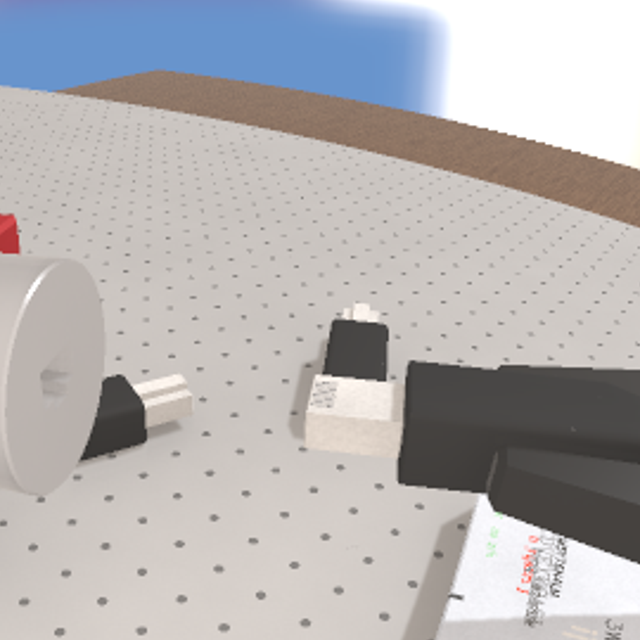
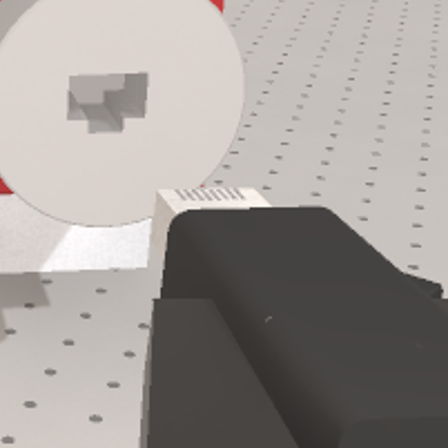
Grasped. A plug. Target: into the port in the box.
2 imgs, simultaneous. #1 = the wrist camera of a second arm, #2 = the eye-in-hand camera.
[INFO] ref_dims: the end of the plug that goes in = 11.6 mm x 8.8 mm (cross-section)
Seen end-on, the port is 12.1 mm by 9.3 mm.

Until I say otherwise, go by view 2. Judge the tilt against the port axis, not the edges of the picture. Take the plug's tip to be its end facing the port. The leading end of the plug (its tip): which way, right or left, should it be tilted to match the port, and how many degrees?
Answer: Right, 2°
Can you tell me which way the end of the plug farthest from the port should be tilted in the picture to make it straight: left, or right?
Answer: Left
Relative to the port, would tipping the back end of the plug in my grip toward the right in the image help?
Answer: No
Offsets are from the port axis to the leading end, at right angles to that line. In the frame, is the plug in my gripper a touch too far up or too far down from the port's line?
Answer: down
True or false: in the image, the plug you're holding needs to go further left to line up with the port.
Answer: True
